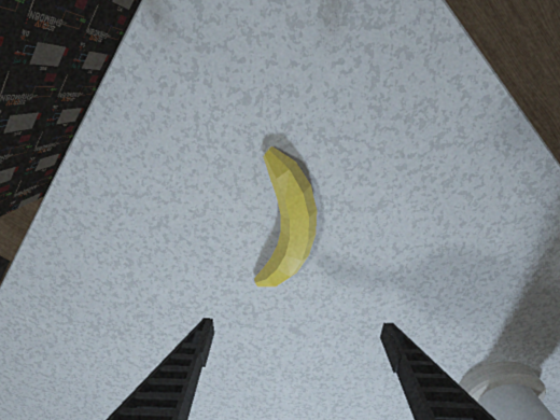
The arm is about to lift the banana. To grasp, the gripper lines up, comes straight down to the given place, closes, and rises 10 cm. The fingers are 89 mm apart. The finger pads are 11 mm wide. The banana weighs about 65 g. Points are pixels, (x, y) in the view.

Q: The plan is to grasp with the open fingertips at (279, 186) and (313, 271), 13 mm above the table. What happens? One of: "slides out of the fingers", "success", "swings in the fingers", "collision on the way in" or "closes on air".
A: collision on the way in
